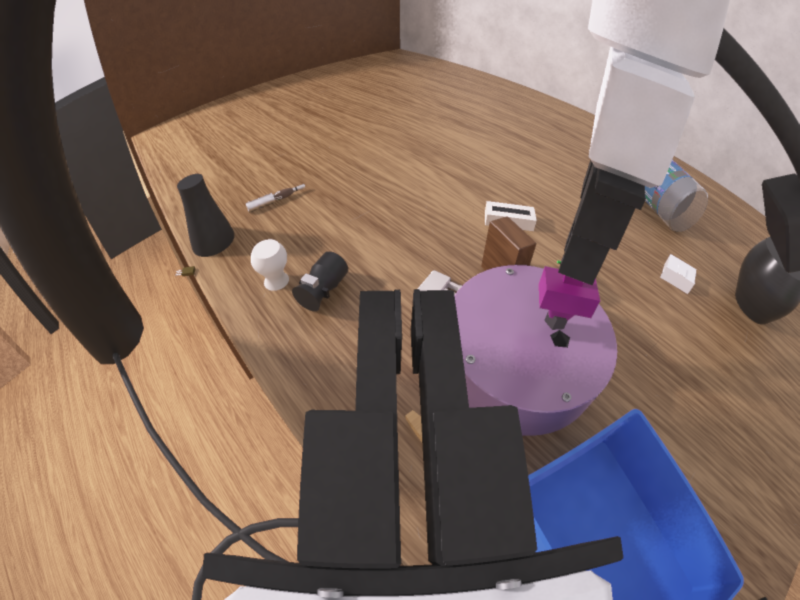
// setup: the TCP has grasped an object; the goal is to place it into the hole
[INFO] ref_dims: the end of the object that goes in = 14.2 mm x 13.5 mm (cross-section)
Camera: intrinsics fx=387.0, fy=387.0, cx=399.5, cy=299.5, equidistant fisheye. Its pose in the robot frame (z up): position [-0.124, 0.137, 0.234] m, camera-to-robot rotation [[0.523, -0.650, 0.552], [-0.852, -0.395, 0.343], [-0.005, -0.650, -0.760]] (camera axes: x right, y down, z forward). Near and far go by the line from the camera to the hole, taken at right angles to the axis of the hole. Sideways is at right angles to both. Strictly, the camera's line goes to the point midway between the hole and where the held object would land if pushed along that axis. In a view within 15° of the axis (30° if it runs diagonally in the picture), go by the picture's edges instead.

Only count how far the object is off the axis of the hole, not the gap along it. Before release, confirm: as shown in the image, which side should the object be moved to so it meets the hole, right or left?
Right
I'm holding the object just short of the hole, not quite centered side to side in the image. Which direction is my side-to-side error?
Leftward.
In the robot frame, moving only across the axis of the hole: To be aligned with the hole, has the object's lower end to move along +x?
No
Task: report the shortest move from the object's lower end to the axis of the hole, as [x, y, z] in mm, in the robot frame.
[-5.0, -8.0, 0.0]
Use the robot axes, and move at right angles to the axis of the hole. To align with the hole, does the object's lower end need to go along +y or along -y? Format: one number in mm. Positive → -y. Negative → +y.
8.0
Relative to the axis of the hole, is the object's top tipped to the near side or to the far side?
Far side
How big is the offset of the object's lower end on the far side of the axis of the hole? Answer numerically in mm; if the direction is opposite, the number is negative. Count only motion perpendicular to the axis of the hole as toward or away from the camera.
4.3
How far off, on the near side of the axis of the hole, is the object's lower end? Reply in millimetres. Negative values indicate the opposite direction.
-4.3
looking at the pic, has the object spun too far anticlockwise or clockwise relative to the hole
anticlockwise
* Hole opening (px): x=560, y=339
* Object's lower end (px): x=554, y=322
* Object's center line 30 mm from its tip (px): x=569, y=289
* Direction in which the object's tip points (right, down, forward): [-0.03, 0.71, 0.70]
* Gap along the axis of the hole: 6.5 mm
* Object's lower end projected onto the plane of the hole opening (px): x=551, y=328
